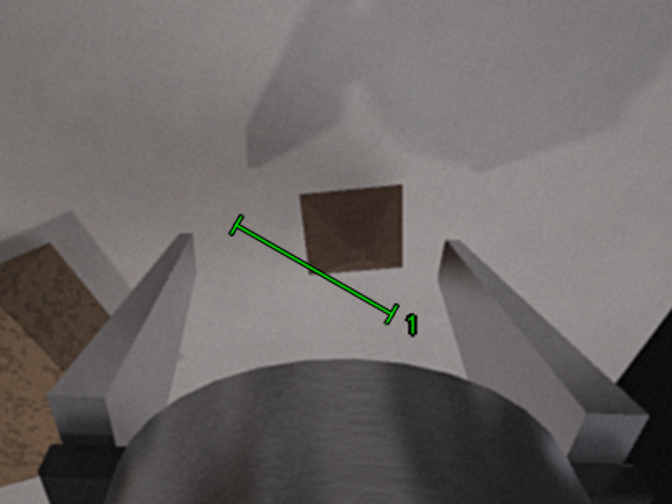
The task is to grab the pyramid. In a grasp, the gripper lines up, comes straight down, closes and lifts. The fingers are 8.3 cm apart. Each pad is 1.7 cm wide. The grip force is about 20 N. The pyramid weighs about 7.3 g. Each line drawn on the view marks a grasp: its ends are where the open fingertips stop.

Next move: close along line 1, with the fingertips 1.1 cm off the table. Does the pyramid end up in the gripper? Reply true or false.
false
